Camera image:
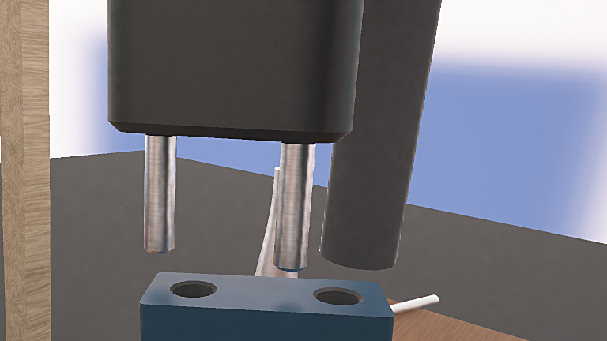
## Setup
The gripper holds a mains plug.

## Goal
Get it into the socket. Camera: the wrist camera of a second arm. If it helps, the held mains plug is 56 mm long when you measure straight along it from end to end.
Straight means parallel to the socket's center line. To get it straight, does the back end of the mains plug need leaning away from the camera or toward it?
Toward the camera
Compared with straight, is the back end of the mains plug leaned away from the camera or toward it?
Away from the camera
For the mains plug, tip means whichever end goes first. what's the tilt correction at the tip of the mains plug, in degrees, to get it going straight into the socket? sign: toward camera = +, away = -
-2°
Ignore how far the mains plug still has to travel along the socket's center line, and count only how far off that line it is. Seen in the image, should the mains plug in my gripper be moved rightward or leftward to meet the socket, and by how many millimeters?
Rightward, 6 mm
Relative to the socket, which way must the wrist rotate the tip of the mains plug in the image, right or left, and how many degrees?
Right, 2 degrees
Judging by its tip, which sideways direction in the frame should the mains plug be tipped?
Right
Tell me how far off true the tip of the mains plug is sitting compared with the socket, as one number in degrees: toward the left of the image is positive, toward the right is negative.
2°
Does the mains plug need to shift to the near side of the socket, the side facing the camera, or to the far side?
near
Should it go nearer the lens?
Yes
